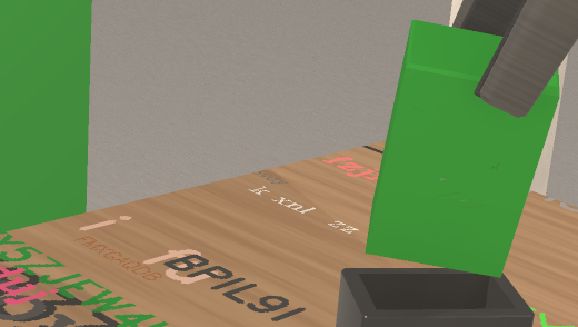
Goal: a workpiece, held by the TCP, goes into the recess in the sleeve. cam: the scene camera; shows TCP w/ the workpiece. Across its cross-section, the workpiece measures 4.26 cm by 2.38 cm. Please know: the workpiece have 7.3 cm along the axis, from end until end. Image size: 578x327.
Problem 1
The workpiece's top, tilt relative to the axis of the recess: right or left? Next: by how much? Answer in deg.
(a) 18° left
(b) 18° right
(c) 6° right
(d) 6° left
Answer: c
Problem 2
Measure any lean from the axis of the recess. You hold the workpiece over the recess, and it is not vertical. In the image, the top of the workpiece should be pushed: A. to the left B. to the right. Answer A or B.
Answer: A
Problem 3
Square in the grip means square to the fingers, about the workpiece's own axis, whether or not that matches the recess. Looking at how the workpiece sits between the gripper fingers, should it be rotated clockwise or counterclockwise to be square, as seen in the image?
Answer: Counterclockwise
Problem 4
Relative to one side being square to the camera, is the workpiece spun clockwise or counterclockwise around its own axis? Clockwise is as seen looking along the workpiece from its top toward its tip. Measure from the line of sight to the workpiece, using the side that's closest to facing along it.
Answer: Counterclockwise
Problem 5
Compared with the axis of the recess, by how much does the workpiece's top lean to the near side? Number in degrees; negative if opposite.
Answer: +21
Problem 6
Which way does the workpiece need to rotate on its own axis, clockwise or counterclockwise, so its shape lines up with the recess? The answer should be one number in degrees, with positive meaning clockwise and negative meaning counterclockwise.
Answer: -15
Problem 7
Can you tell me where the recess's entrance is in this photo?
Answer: (436, 290)
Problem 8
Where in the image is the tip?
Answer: (434, 241)
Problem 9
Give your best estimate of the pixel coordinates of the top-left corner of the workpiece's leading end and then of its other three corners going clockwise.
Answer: (374, 207), (497, 229), (496, 277), (367, 253)
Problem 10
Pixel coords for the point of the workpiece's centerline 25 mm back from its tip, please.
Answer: (450, 182)
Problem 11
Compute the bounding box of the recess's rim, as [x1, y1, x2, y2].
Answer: [358, 273, 516, 309]
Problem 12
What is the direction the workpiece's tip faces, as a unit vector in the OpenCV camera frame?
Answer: [-0.18, 0.75, 0.63]
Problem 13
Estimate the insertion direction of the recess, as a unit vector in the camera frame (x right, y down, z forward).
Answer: [-0.11, 0.94, 0.31]
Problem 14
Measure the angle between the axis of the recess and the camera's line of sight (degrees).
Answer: 66
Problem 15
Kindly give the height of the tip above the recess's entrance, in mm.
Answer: 16.0
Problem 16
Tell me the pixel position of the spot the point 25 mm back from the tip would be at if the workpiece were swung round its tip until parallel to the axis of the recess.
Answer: (444, 166)
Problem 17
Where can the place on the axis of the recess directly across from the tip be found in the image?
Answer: (442, 244)
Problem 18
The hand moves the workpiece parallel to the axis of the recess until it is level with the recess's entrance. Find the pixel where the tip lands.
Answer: (428, 287)
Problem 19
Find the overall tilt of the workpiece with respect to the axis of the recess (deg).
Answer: 22
